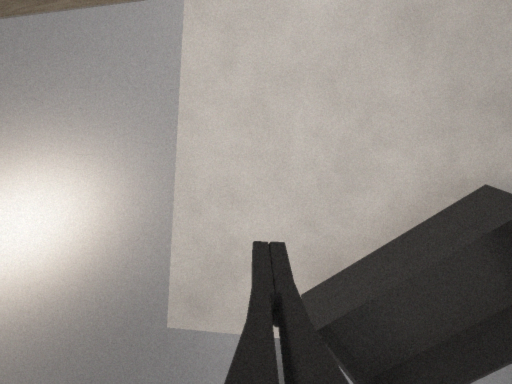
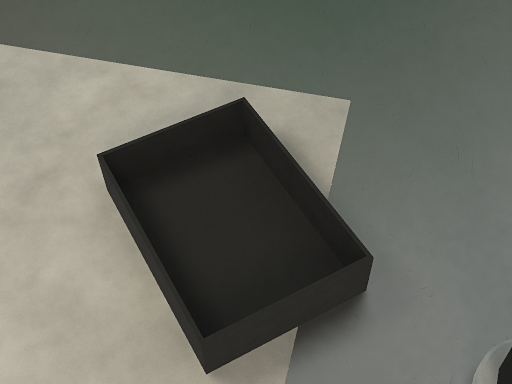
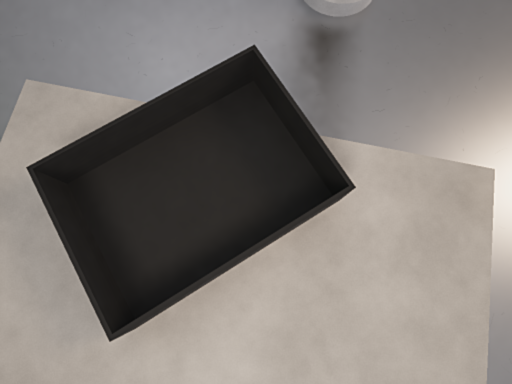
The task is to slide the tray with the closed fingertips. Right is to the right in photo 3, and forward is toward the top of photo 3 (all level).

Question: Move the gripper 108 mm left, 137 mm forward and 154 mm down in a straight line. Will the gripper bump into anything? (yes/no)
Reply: yes
